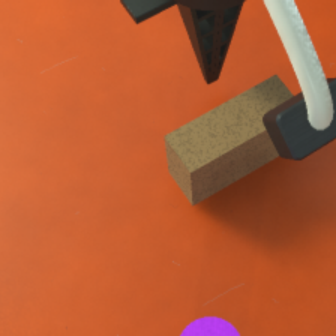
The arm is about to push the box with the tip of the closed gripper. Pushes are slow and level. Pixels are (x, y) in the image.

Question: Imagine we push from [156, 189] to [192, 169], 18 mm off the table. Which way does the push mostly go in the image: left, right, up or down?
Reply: right

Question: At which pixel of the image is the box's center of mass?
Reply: [233, 141]

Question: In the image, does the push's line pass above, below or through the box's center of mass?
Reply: Through it

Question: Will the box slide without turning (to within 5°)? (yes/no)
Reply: yes
